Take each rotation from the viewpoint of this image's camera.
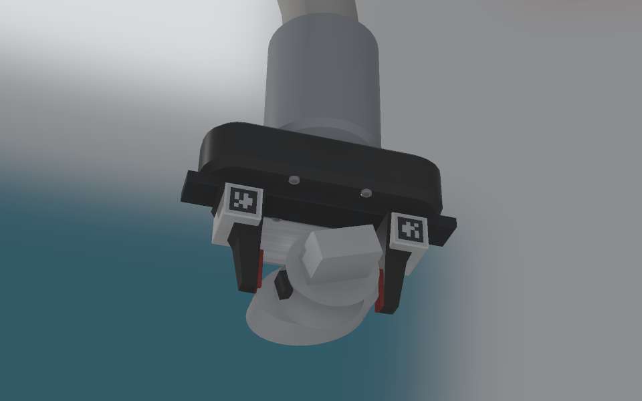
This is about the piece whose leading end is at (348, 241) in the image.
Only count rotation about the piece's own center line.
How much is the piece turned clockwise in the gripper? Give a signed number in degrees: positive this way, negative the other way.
-18
